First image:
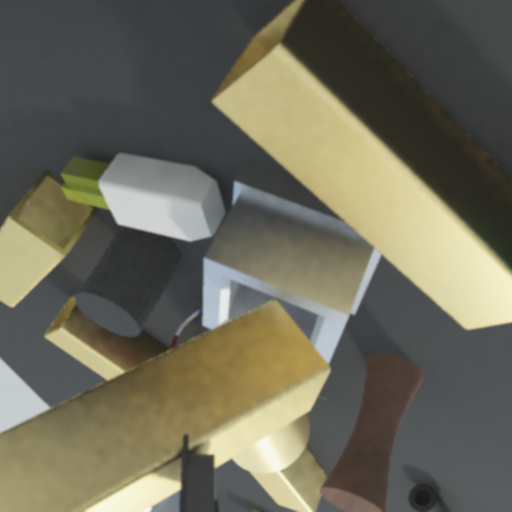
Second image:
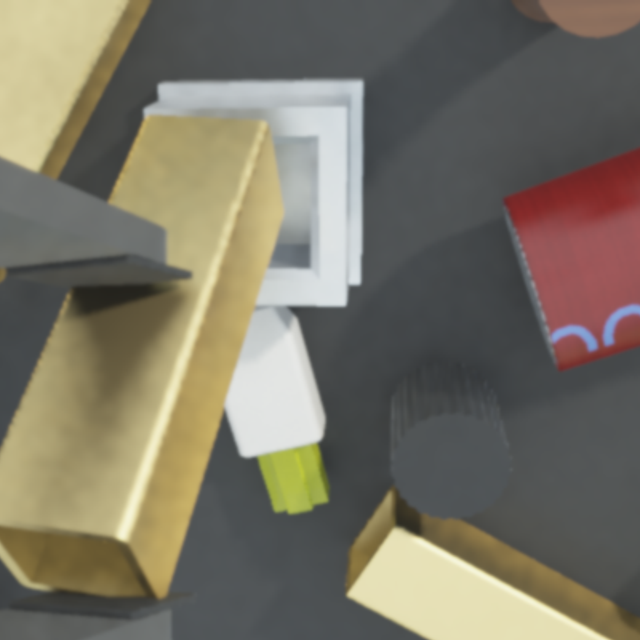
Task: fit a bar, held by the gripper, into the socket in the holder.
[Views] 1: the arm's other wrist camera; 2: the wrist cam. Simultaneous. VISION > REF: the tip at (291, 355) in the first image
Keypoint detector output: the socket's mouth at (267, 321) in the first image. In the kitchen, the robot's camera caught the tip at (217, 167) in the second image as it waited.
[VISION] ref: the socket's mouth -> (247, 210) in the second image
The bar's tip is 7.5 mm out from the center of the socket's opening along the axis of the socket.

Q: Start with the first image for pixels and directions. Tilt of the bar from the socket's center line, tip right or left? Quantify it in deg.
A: right, 33.3°

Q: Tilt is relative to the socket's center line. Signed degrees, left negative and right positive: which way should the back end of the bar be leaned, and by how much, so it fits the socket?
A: +33.3°

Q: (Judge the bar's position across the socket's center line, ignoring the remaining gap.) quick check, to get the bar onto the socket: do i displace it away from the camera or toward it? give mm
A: away from the camera, 4.3 mm

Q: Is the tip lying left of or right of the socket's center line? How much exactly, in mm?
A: right, 8.0 mm

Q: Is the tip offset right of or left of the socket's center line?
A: right

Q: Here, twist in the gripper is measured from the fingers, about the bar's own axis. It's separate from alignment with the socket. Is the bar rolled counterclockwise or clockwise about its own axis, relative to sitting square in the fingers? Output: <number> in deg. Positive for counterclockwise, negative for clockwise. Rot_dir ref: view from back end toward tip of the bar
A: -13.5

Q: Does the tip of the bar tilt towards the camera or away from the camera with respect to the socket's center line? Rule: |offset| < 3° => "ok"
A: away
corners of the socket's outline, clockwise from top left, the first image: (228, 281), (317, 317), (303, 357), (224, 323)
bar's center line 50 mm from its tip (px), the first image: (81, 470)
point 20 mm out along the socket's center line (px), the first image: (233, 396)
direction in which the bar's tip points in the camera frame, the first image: [0.83, -0.34, 0.45]
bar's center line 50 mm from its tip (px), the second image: (121, 426)
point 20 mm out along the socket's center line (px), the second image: (230, 237)
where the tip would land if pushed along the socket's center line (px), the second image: (224, 160)
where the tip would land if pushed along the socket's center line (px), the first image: (303, 327)
